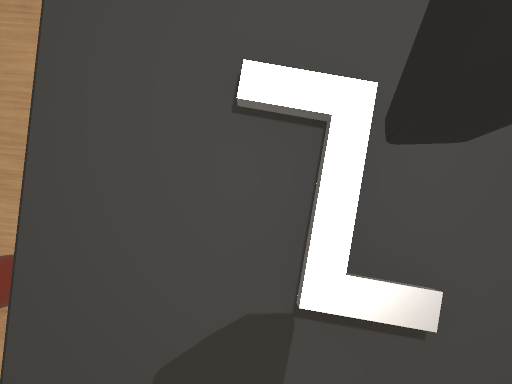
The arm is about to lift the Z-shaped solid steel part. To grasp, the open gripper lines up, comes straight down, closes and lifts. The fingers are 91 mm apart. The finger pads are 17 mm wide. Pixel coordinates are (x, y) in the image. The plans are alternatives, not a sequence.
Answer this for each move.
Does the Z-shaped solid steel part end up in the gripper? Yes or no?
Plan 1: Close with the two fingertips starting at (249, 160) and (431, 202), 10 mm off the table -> Yes
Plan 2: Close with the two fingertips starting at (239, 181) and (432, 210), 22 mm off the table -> No
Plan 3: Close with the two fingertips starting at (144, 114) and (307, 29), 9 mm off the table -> No
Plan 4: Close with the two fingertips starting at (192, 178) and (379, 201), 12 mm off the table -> Yes
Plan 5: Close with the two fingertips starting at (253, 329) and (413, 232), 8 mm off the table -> Yes
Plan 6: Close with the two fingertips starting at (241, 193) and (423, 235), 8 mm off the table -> Yes
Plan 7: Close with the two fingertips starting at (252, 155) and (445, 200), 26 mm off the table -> No
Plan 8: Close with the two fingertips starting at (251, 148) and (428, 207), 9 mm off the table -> Yes
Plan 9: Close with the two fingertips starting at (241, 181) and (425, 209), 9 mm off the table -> Yes
